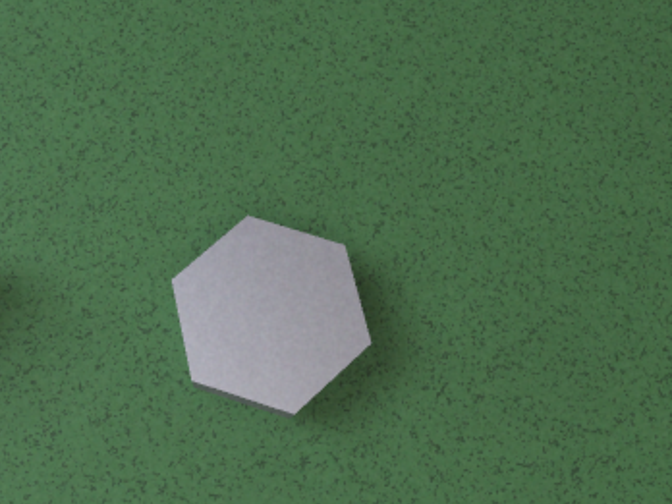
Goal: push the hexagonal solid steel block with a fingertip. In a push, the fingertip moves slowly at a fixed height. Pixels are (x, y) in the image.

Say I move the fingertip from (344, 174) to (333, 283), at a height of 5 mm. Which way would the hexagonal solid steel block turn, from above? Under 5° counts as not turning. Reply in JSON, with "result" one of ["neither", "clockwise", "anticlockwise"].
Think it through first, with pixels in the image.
In the image, it goes mostly down.
The center of mass is at (268, 316).
The push's line passes right of the center of mass.
Pushing down, right of the center of mass, turns it clockwise.
Answer: {"result": "clockwise"}
